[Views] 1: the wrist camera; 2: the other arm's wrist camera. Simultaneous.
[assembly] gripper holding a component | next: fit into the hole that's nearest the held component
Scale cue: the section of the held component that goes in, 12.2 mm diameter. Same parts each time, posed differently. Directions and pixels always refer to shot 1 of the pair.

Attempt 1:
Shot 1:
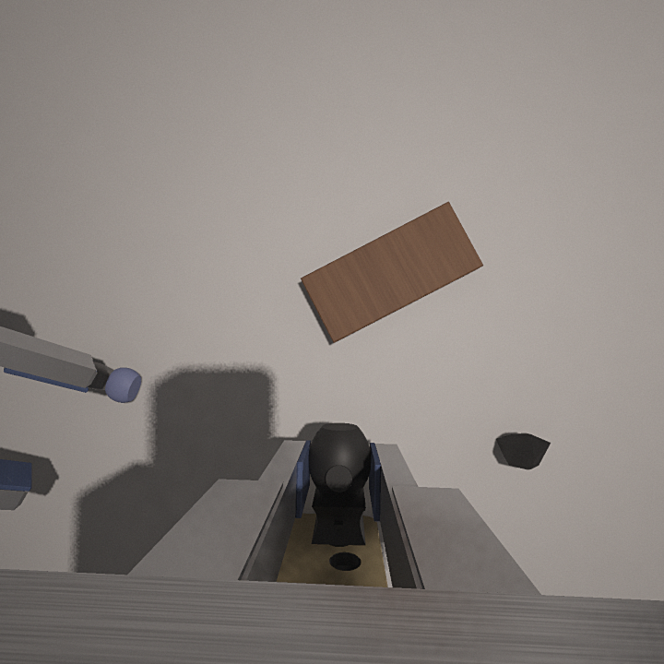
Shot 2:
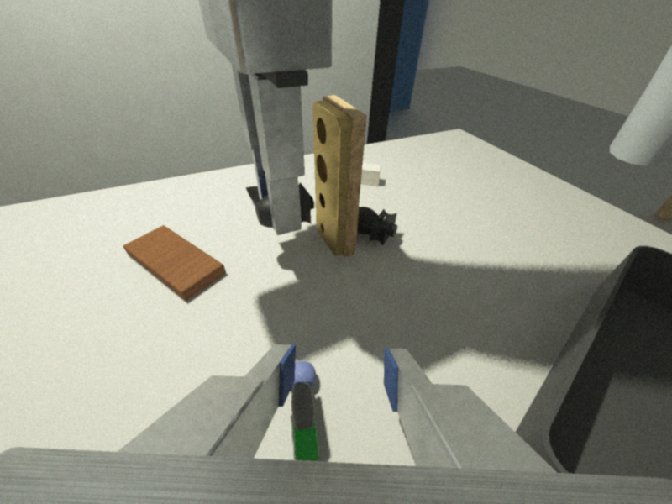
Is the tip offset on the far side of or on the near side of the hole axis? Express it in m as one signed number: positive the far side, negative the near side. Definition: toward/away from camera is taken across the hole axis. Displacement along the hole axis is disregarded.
-0.0030

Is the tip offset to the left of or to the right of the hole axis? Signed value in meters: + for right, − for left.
-0.0027

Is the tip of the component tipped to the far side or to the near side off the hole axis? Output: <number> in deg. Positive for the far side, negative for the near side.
0
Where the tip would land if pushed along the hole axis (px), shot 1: [338, 565]
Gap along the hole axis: 0.0103 m

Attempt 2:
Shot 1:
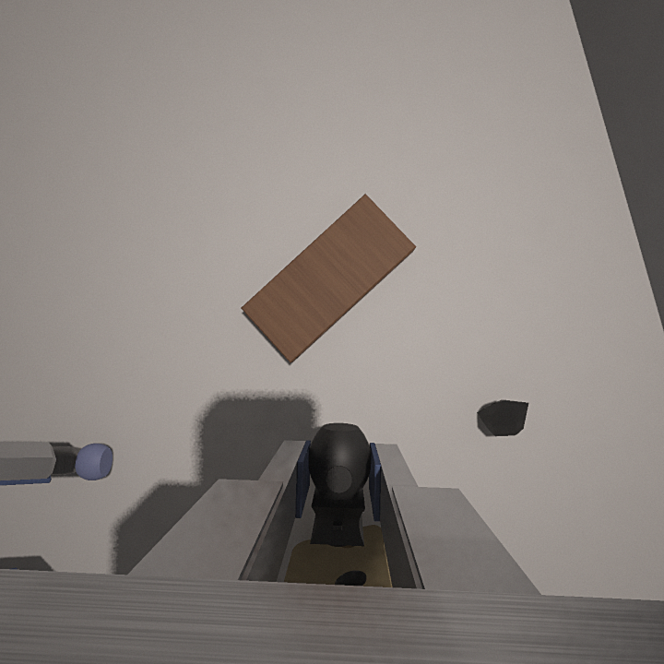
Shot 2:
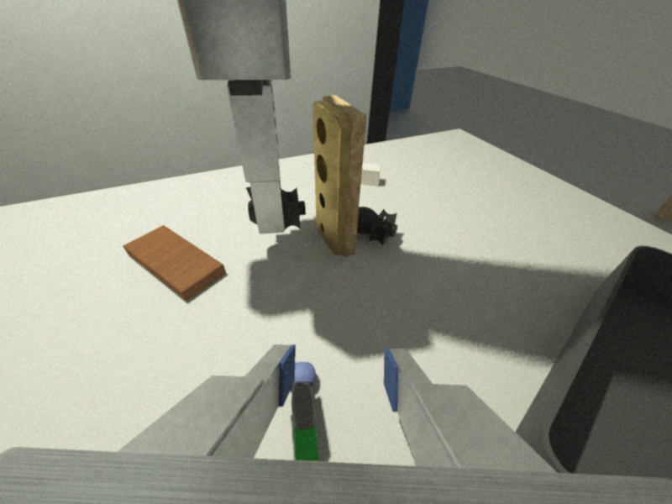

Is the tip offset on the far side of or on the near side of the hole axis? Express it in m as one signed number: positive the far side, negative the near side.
0.0024

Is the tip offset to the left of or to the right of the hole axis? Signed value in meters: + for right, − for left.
-0.0011

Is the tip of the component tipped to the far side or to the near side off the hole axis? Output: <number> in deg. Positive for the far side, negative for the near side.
3
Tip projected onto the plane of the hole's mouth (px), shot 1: [347, 578]
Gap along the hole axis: 0.0162 m

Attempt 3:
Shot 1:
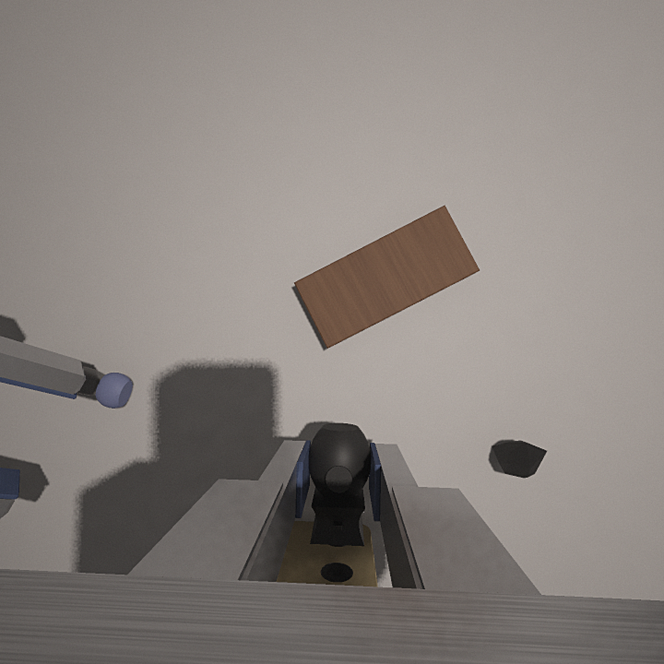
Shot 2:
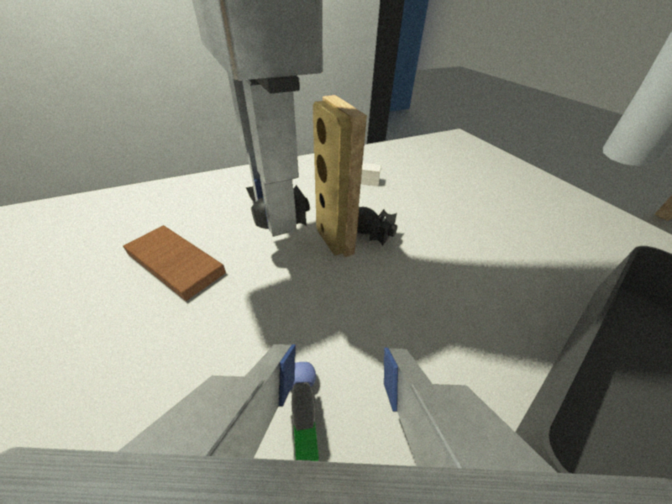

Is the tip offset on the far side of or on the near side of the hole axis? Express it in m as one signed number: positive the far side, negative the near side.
0.0000

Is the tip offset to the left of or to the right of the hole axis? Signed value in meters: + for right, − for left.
0.0000

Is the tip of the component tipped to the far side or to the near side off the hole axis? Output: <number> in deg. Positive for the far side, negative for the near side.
0
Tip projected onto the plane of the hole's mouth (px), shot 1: [336, 572]
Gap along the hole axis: 0.0133 m
